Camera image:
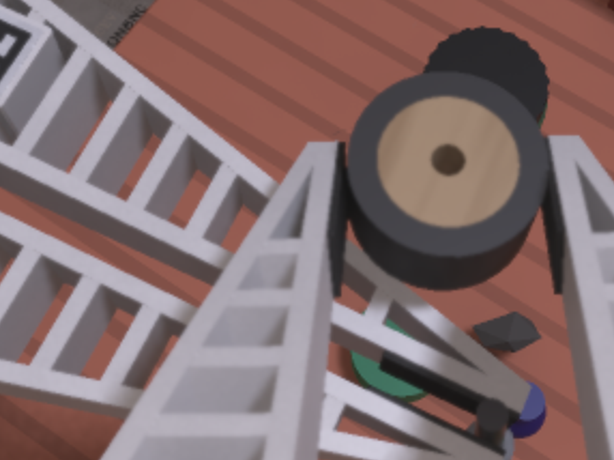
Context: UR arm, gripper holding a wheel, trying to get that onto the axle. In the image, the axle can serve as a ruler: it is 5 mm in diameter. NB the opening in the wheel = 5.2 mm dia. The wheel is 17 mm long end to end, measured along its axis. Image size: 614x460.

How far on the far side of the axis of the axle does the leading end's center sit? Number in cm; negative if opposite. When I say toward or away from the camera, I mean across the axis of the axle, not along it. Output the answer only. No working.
3.29
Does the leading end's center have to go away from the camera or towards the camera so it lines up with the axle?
towards
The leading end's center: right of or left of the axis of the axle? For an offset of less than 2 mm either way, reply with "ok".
left
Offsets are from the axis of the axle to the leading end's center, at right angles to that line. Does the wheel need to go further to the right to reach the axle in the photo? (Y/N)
Y
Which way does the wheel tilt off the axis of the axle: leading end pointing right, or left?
left
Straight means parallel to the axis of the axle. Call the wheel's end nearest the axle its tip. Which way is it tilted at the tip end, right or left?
left
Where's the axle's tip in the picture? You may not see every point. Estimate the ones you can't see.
[492, 414]
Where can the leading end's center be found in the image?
[439, 202]
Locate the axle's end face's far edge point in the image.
[492, 398]
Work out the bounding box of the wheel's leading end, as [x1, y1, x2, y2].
[347, 120, 531, 292]
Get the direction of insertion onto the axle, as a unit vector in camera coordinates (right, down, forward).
[0.07, 0.46, 0.88]
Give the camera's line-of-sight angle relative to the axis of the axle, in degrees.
12
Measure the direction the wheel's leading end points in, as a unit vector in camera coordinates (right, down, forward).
[-0.03, 0.46, 0.89]
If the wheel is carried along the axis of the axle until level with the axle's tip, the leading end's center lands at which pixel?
[439, 212]
